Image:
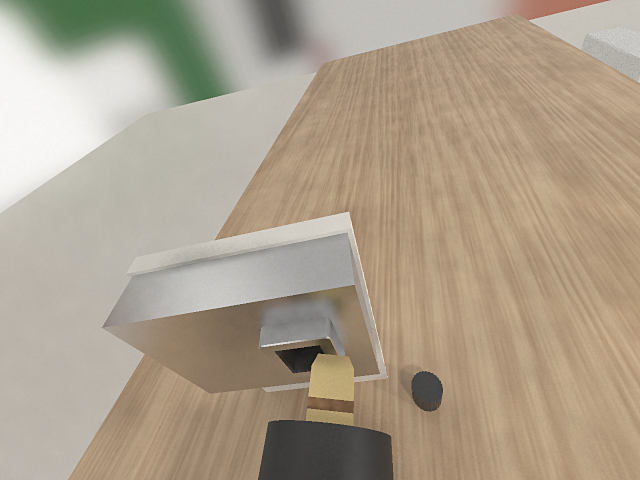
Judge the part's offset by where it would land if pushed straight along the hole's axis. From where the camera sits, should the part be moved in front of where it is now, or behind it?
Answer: behind
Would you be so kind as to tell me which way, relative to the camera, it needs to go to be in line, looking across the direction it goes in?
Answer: Away from the camera
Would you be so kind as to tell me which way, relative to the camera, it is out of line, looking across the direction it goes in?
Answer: Toward the camera
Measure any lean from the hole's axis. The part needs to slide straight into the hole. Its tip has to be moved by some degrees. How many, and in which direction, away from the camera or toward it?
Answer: 7 degrees, away from the camera.
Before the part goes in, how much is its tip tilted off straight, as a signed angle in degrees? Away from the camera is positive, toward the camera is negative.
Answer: -7°
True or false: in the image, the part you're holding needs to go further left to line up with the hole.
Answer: True
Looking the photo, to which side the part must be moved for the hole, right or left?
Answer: Left
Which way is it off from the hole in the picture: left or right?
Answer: Right
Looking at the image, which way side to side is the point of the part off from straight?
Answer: Right
